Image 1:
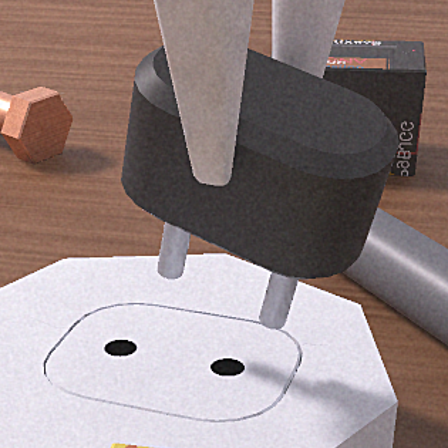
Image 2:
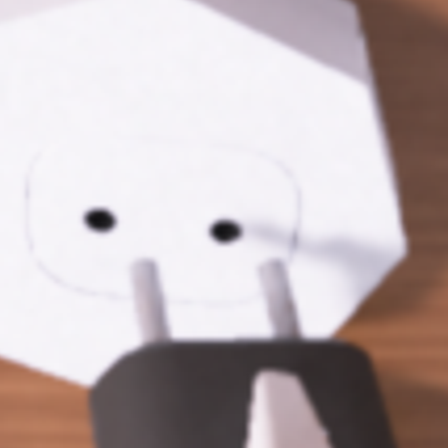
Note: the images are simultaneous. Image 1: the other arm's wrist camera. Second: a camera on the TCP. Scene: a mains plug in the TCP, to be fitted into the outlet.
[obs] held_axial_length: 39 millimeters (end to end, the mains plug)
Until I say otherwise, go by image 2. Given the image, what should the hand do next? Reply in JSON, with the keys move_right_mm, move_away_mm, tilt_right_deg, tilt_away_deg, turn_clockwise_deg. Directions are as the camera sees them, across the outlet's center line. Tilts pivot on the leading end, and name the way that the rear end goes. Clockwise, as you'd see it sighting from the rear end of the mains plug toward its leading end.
{"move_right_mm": -7.0, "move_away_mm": 3.4, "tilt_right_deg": -13, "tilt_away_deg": -12, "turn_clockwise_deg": -9}
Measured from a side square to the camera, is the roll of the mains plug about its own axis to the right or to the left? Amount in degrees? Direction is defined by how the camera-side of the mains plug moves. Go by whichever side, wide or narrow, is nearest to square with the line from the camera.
21° right
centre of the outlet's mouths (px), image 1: [173, 357]
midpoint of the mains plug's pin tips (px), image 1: [220, 296]
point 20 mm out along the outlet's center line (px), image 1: [172, 249]
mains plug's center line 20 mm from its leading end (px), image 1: [242, 200]
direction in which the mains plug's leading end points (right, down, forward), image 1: [-0.10, 0.67, 0.73]
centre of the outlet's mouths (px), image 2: [162, 226]
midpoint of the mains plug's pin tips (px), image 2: [208, 263]
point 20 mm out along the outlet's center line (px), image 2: [154, 324]
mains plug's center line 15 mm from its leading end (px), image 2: [227, 356]
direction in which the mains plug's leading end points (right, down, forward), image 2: [-0.18, -0.83, 0.53]
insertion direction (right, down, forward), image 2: [0.02, -0.70, 0.71]
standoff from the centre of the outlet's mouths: 10.9 mm
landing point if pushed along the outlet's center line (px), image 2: [210, 212]
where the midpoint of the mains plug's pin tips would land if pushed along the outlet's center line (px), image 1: [218, 353]
